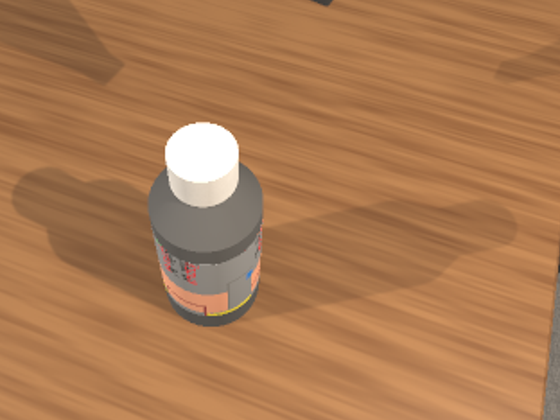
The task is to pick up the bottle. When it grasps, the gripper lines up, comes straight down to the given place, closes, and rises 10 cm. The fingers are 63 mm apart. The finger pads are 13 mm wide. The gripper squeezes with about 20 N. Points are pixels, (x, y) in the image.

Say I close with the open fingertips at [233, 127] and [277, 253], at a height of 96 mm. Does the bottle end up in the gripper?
No
